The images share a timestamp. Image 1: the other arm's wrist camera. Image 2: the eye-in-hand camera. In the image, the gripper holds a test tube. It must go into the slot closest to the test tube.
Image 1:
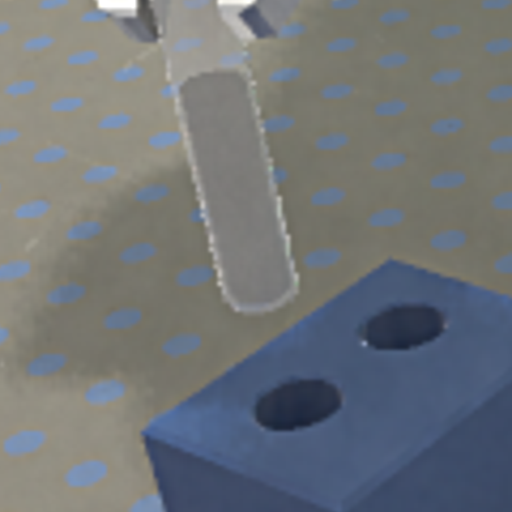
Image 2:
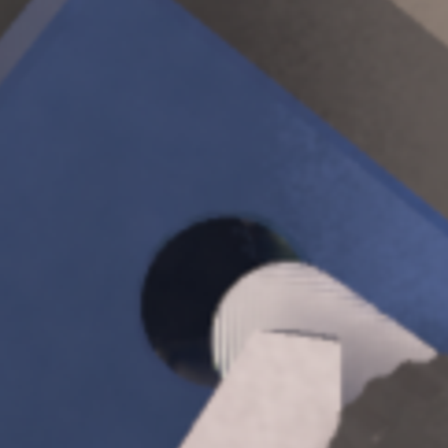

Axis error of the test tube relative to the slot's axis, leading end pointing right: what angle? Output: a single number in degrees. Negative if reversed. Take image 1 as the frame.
-1

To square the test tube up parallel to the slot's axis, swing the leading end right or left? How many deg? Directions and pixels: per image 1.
1 degree right
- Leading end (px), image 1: (262, 296)
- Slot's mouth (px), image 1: (297, 401)
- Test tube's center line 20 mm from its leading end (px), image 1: (228, 153)
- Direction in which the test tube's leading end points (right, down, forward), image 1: [0.07, 0.85, 0.53]
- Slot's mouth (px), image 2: (227, 303)
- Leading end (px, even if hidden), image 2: (284, 335)
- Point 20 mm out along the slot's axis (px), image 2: (278, 345)
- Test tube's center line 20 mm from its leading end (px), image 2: (343, 390)
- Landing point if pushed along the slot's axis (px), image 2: (242, 302)
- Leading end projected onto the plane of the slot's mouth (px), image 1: (289, 402)

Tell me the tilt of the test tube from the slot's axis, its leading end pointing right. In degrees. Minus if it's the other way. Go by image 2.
1
